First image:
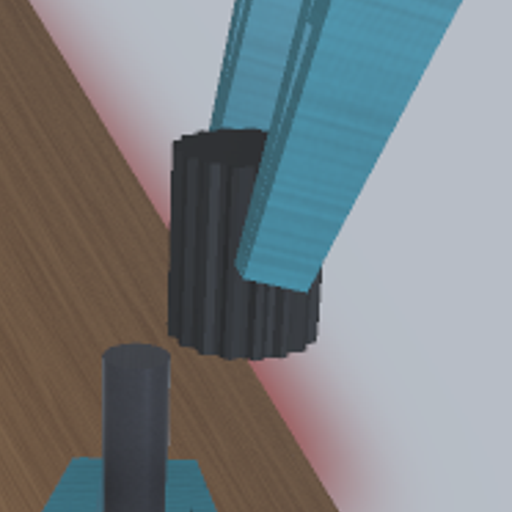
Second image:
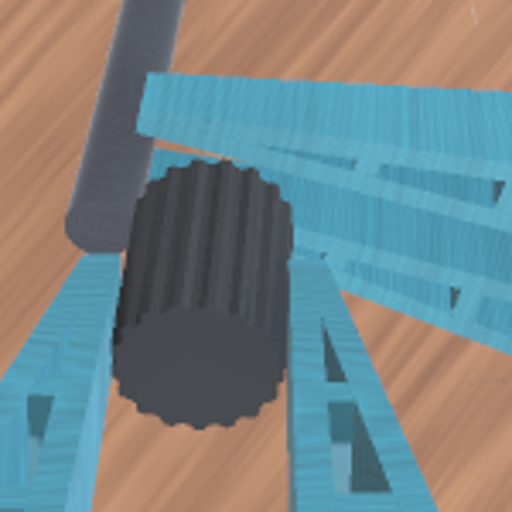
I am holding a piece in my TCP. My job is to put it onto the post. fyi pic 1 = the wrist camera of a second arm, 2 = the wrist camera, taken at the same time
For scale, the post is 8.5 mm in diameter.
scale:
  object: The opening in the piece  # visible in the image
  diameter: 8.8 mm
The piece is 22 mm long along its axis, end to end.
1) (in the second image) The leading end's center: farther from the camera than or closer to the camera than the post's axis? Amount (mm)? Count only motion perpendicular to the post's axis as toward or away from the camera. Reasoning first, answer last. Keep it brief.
The second image: leading end at (214, 220), post at (100, 228)
The first image: leading end at (242, 330), post at (136, 356)
Let g be the gap along the axis, d the offset away from the second image's camera, and s the offset to the right in the second image
s ≈ 12.2 mm
In the second image it looks -3.4 mm out along the axis: 0.68 g + 0.73 d - 0.03 s = -3.4
In the first image it looks 12.1 mm across the axis (right is positive): -1.0 d + 0.02 s = 12.1
Solving: g = 8.3 mm, d = -11.9 mm
Answer: closer, 11.9 mm
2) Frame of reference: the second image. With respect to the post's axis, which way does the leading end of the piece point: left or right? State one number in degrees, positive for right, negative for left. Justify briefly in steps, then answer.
Leading end at (214, 220)
20 mm back along its center line: (197, 357)
If it were straight, that would be at (193, 356)
The difference has a component of 4.2 px right
At about 10.2 px/mm, that's 4.2 / 10.2 = 0.4 mm
Its tail end leans asin(0.4 / 20) = 1° that way, so its leading end points left
Answer: -1
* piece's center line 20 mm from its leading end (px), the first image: (250, 161)
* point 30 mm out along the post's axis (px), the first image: (139, 119)
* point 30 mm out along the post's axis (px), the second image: (53, 429)
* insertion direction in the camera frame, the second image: [0.05, -0.56, 0.83]
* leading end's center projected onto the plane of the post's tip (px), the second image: (221, 170)
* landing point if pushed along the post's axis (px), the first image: (239, 397)
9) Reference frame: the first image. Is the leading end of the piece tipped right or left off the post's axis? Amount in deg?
0°
